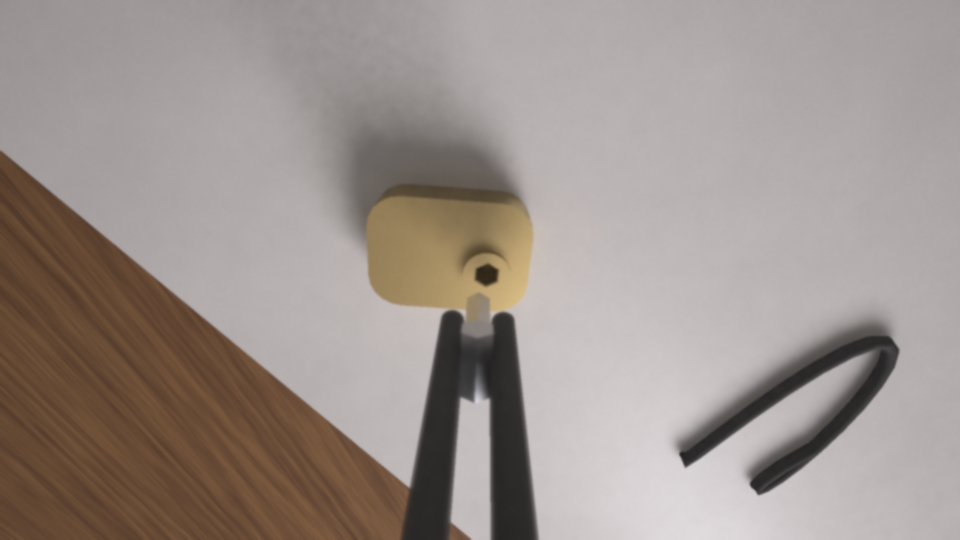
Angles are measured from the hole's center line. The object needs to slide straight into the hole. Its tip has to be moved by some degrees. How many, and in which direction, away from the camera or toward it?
2.9 degrees, toward the camera.
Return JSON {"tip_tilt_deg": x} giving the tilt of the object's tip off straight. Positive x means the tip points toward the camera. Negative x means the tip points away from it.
{"tip_tilt_deg": -2.9}
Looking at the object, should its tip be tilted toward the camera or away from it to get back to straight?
toward
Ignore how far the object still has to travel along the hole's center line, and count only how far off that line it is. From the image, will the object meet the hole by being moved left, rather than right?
No
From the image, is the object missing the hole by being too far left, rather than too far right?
Yes
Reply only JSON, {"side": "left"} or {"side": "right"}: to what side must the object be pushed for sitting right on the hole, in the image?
{"side": "right"}
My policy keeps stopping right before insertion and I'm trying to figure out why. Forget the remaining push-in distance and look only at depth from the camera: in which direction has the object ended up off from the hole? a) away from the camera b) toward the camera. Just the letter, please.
a
